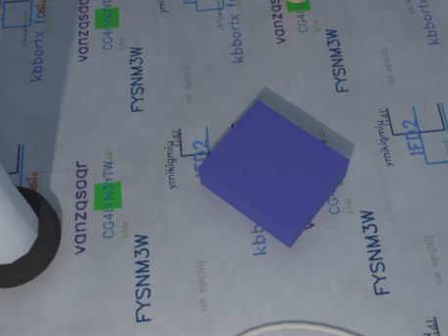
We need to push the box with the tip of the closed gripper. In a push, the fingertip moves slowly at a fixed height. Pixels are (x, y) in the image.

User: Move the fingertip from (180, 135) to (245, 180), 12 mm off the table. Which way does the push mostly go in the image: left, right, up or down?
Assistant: right

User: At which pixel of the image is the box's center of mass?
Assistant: (273, 172)

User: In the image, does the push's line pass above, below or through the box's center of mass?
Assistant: Below it

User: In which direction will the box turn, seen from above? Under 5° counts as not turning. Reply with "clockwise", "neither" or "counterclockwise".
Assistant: counterclockwise
